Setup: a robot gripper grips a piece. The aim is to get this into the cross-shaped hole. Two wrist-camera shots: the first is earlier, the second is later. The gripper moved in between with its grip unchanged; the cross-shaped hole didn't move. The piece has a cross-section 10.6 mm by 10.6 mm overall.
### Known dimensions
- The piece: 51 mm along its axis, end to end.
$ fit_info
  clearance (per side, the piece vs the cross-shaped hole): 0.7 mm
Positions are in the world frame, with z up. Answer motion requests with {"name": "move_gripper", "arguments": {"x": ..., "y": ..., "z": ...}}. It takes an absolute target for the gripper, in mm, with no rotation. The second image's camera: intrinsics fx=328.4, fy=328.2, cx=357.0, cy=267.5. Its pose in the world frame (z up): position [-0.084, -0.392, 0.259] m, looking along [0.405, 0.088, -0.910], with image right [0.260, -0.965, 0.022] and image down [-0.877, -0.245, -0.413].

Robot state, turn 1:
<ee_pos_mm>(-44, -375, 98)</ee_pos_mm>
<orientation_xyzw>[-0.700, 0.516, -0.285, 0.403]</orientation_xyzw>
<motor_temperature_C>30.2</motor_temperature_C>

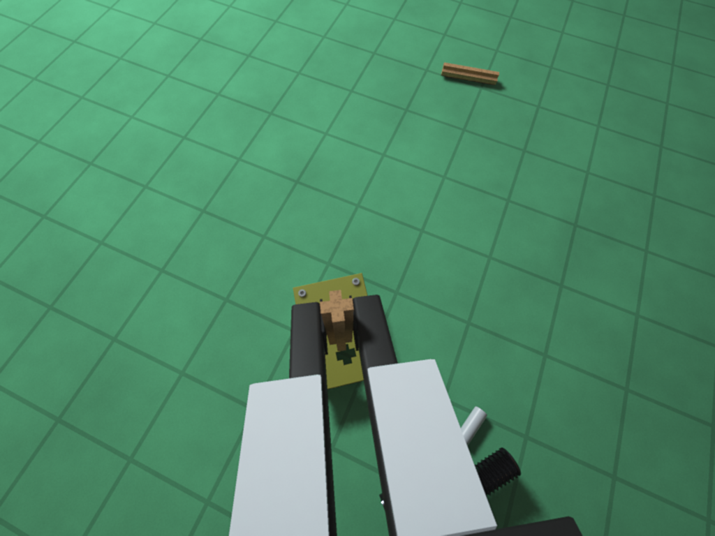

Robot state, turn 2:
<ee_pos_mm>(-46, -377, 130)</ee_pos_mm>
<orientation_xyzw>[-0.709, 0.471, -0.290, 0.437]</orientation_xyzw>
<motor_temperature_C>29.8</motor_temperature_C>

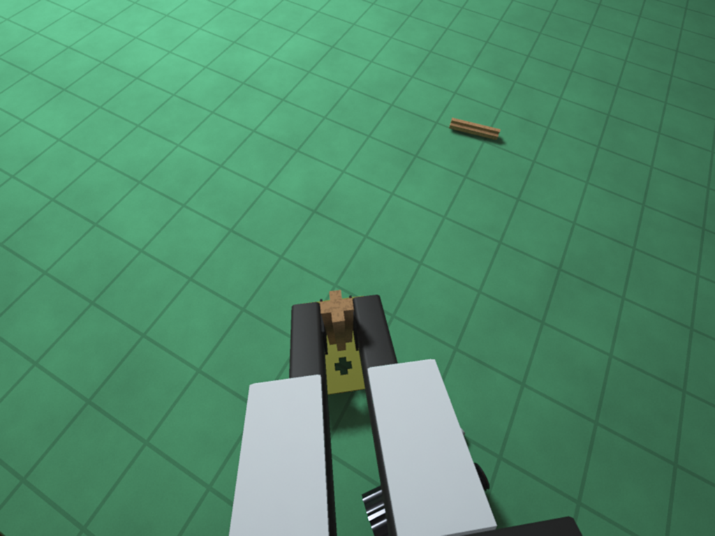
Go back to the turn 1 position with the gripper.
{"name": "move_gripper", "arguments": {"x": -44, "y": -375, "z": 98}}
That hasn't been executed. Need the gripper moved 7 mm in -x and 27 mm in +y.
{"name": "move_gripper", "arguments": {"x": -53, "y": -350, "z": 130}}
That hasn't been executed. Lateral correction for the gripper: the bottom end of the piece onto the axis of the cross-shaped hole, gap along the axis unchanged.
{"name": "move_gripper", "arguments": {"x": -47, "y": -377, "z": 130}}
